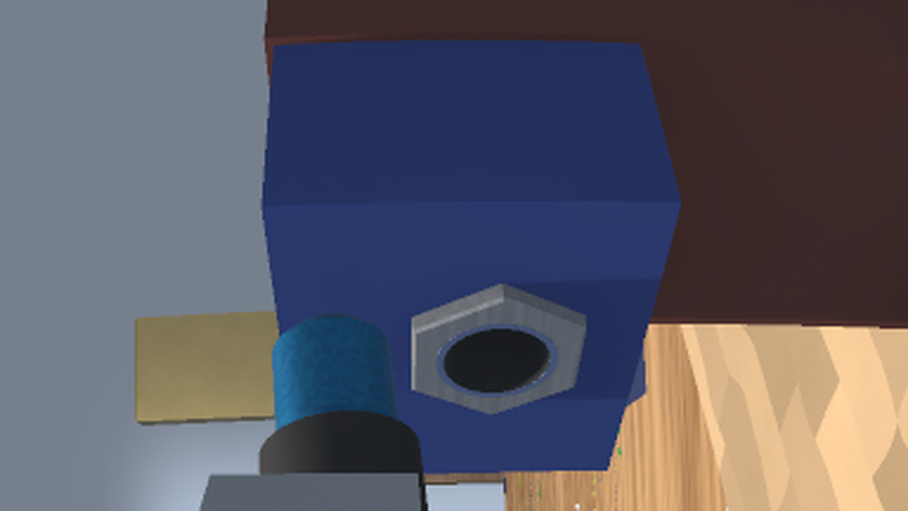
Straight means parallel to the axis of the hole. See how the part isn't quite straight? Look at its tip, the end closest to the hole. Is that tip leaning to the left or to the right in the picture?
Left

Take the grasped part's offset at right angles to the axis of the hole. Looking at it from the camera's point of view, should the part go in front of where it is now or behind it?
behind

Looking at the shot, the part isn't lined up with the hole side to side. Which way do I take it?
Right
